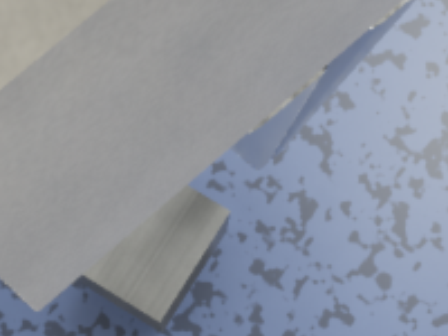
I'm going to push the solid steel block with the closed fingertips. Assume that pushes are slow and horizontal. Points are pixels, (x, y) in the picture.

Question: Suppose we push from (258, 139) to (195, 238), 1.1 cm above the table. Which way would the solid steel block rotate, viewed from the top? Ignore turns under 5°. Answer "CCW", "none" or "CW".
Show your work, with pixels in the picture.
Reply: In the picture, it goes mostly down.
The center of mass is at (155, 250).
The push's line passes right of the center of mass.
Pushing down, right of the center of mass, turns it clockwise.
Answer: CW
